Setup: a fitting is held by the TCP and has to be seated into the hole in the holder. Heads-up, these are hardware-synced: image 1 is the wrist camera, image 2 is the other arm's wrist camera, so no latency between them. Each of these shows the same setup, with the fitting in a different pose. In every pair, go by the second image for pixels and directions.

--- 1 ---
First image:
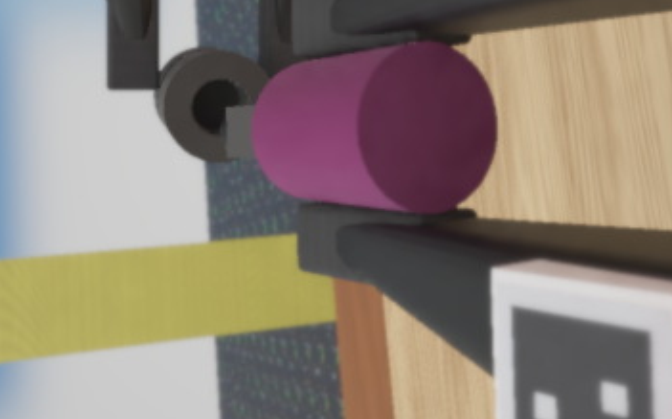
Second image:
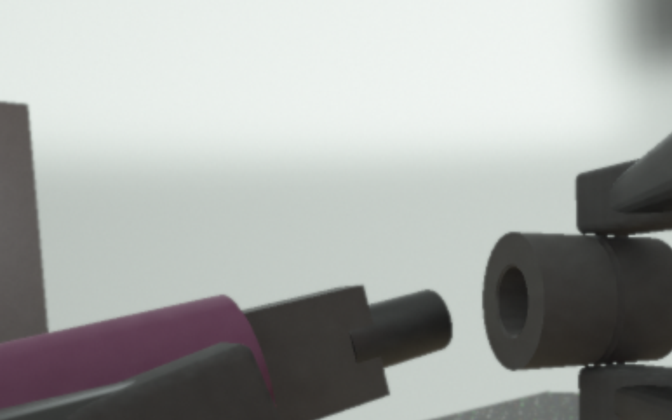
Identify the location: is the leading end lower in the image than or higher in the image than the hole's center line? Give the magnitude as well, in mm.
lower, 2.1 mm
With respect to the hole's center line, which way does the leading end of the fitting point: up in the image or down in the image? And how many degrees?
up, 13.3°
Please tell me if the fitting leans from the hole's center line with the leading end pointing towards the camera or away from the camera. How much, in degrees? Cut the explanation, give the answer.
away, 7.5°

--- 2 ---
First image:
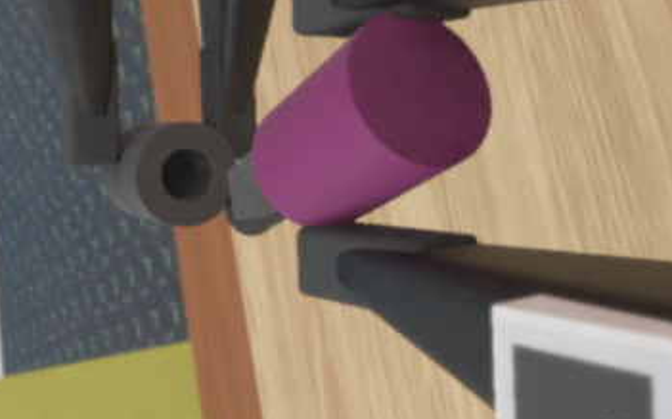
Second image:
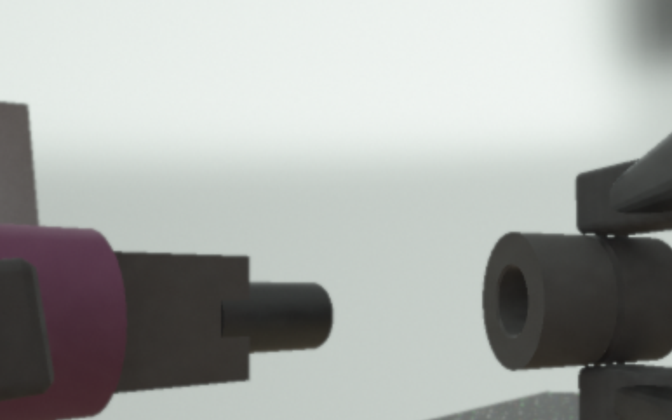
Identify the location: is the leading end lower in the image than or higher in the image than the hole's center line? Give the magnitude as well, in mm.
lower, 1.3 mm
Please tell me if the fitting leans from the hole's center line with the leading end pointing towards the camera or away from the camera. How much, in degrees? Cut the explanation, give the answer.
away, 19.1°

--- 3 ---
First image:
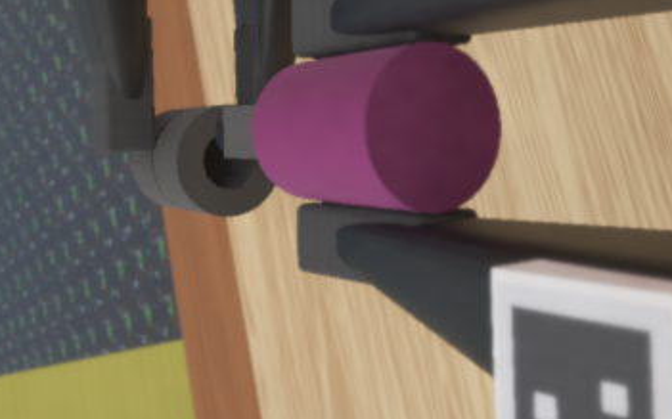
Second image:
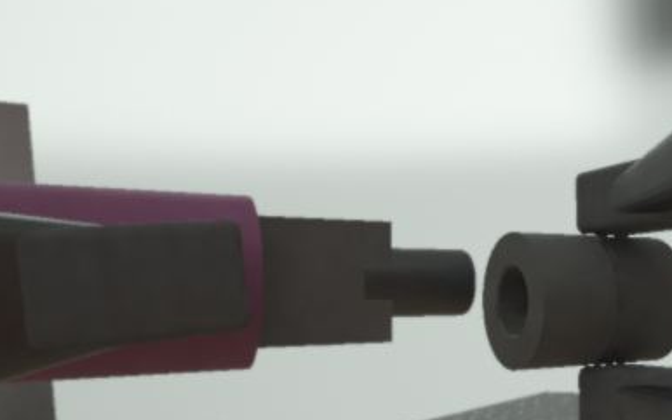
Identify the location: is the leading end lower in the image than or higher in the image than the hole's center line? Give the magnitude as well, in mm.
higher, 2.4 mm
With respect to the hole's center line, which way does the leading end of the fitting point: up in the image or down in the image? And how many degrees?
0.0°
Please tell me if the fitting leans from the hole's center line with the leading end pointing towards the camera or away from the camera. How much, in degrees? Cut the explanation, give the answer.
0.0°

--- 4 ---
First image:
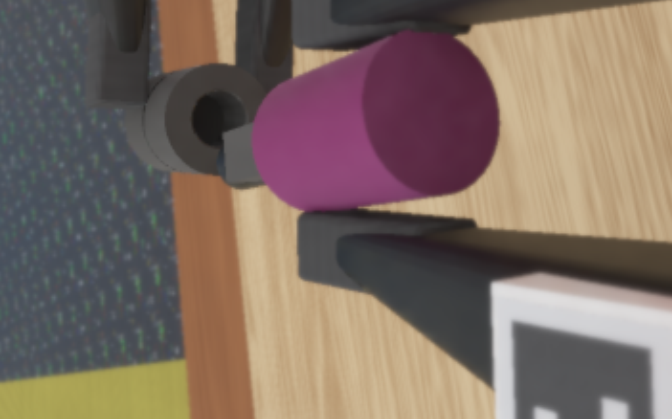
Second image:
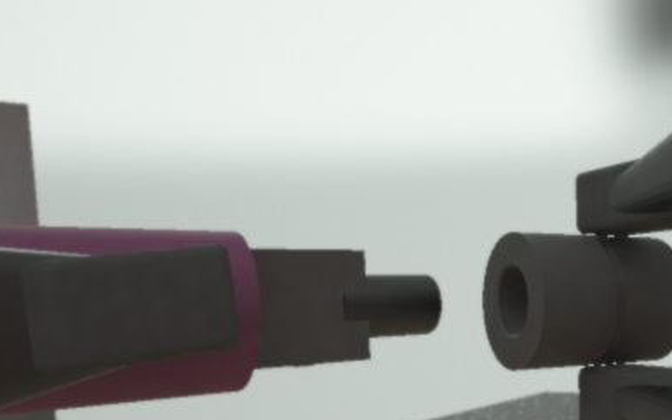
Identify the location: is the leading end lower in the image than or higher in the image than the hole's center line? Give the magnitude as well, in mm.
lower, 0.2 mm
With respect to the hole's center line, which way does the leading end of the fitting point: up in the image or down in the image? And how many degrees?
up, 1.1°
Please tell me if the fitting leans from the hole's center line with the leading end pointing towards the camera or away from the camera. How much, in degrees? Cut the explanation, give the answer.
away, 7.7°
